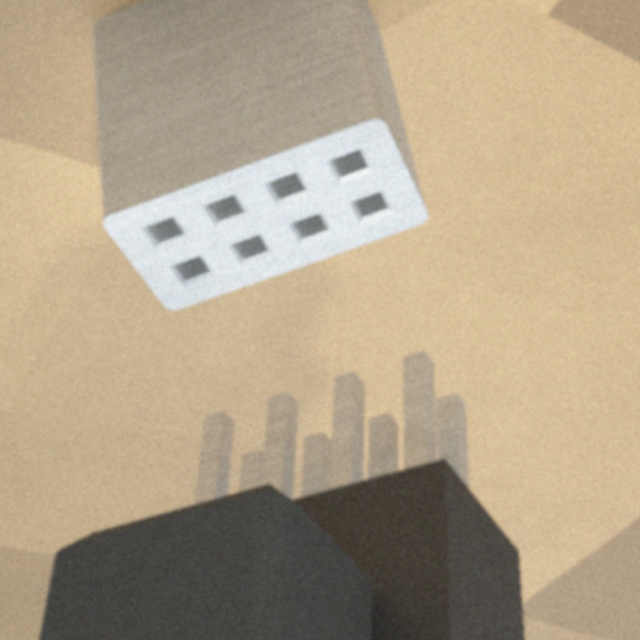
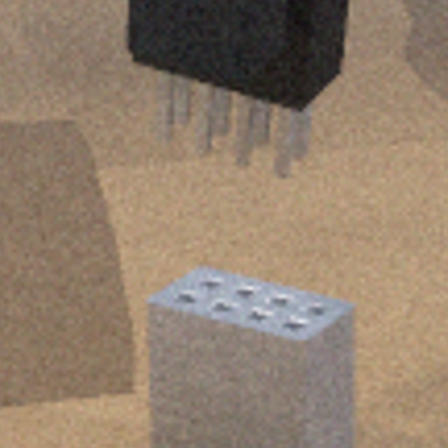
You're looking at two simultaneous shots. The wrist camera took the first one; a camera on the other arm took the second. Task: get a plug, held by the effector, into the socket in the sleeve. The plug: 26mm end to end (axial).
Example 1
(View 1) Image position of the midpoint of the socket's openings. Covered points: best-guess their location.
(269, 220)
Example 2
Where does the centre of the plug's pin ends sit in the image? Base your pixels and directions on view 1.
(334, 410)
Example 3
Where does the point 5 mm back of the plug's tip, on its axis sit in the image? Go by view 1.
(331, 471)
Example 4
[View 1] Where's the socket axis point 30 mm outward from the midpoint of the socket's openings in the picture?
(324, 562)
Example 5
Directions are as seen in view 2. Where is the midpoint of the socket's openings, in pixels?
(250, 302)
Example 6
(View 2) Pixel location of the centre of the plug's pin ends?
(231, 148)
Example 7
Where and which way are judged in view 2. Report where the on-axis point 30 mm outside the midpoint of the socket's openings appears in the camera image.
(247, 60)
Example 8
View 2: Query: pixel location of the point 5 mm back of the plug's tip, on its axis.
(234, 110)
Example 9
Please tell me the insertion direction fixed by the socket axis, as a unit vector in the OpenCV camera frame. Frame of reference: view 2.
[0.00, 0.85, 0.53]
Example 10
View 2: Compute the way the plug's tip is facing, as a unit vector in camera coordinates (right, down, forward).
[-0.08, 0.75, 0.66]
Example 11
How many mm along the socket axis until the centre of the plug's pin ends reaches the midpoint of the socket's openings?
19.0 mm
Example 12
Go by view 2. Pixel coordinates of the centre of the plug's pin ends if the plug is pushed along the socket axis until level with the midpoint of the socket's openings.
(234, 298)
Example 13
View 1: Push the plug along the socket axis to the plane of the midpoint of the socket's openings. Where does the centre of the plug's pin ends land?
(297, 210)
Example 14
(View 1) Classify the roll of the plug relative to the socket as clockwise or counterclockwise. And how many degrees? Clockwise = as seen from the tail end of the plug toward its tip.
8° counterclockwise
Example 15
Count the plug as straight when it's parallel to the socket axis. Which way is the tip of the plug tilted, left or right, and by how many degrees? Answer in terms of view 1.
Right, 10 degrees
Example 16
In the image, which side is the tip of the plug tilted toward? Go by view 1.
Right
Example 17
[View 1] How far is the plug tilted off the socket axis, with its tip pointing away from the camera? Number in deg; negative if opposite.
3
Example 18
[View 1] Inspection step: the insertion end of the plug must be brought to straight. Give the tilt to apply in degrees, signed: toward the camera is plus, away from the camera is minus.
3°
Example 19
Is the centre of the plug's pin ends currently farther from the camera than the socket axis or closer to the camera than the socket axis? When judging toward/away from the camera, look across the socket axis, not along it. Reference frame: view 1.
Closer
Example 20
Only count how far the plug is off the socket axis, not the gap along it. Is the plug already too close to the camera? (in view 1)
Yes
